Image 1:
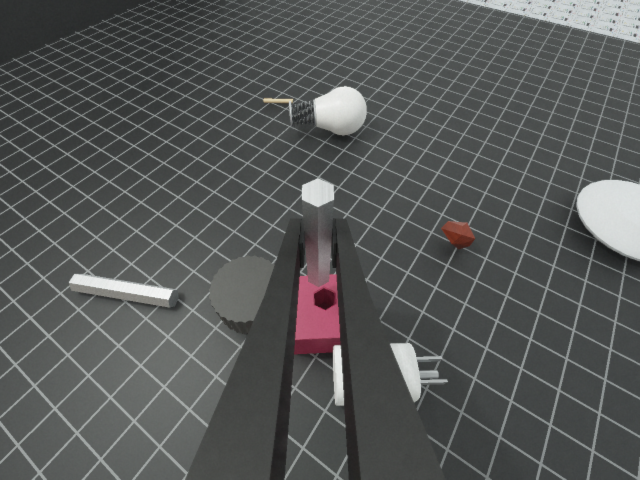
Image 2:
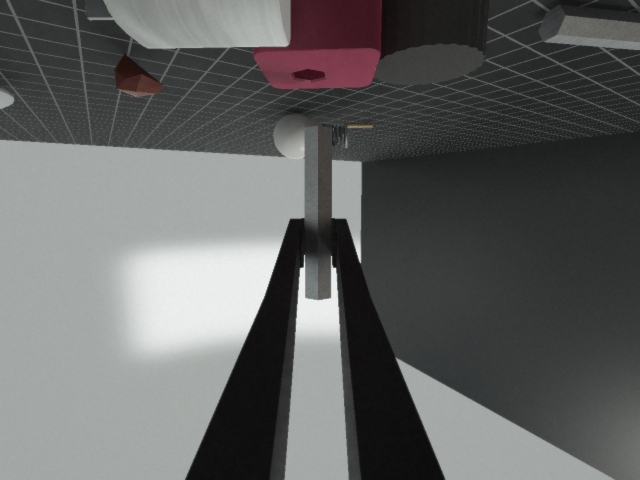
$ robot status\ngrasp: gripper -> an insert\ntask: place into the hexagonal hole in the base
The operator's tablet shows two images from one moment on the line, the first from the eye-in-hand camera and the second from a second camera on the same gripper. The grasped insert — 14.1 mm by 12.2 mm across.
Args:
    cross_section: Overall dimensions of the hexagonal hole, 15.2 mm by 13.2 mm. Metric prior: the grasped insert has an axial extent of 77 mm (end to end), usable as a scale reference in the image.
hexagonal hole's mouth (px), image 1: (324, 298)
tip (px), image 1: (318, 276)
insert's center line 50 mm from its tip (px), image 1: (318, 229)
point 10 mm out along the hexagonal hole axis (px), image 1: (324, 291)
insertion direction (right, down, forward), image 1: [0.00, 0.56, 0.83]
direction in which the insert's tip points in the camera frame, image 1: [0.00, 0.52, 0.86]
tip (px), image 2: (318, 129)
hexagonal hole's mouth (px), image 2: (309, 76)
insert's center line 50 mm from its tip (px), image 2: (318, 240)
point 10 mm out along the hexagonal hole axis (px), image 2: (309, 100)
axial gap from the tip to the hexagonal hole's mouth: 21 mm
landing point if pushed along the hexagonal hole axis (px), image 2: (317, 79)
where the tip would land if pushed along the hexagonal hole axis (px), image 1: (318, 291)

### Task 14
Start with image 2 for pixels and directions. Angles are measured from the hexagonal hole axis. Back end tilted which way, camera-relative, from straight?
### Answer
Toward the camera.

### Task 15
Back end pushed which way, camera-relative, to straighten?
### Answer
Away from the camera.

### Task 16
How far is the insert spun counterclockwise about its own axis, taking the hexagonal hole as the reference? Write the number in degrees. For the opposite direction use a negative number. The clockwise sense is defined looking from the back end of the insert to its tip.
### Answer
-3

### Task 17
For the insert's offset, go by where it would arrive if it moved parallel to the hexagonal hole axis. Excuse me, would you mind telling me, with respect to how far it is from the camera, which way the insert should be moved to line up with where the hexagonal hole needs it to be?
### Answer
Nearer the camera

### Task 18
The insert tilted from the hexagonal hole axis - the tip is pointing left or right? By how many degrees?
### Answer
0 deg

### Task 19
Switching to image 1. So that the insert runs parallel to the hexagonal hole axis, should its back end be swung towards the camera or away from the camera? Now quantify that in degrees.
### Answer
away, 3 deg
